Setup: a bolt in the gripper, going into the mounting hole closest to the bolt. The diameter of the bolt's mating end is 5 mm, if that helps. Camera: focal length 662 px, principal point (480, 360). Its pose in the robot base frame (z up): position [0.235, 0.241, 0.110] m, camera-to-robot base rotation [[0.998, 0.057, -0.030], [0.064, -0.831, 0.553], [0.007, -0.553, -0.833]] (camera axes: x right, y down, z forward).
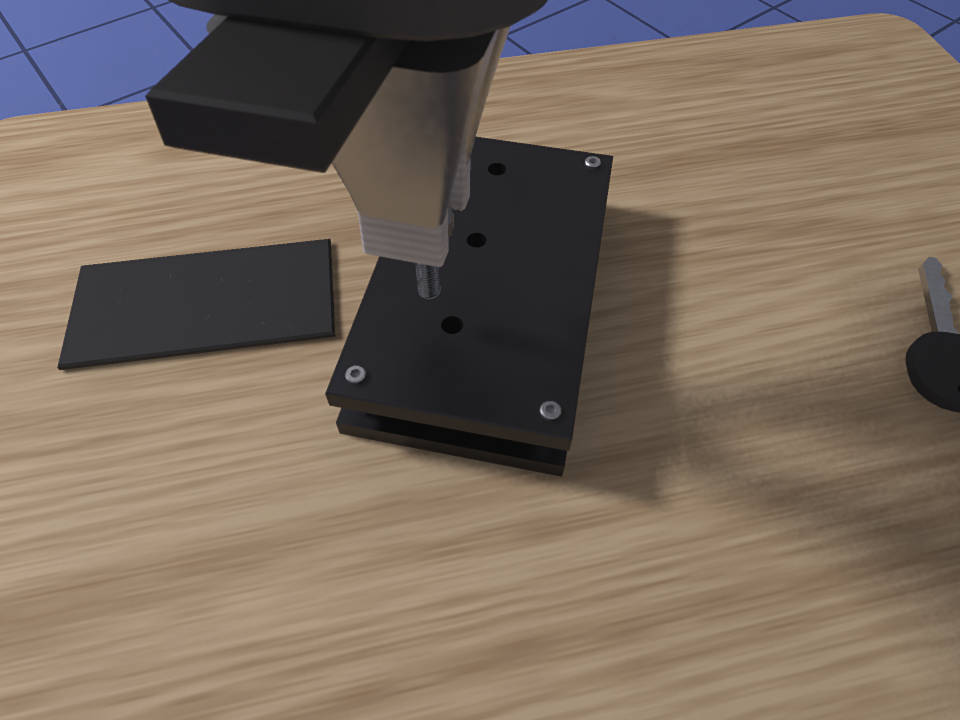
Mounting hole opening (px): (452, 324)
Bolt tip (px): (429, 291)
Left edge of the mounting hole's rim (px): (441, 325)
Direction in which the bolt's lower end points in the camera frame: [-0.01, 0.55, 0.83]
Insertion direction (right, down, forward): [-0.01, 0.55, 0.83]
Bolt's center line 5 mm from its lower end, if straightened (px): (428, 276)
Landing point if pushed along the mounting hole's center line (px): (432, 321)

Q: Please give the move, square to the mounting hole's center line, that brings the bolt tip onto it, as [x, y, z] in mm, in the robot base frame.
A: [4.8, -0.7, 0.0]

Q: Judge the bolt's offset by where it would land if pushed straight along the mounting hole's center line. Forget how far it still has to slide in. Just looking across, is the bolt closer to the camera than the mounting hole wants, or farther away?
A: farther away

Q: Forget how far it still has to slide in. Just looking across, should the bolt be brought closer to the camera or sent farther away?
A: closer

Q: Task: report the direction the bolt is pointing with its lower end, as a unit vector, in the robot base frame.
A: [0.00, 0.00, -1.00]

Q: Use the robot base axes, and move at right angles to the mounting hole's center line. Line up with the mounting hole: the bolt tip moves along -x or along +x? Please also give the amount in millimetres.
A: 4.8 mm +x
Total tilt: 0°
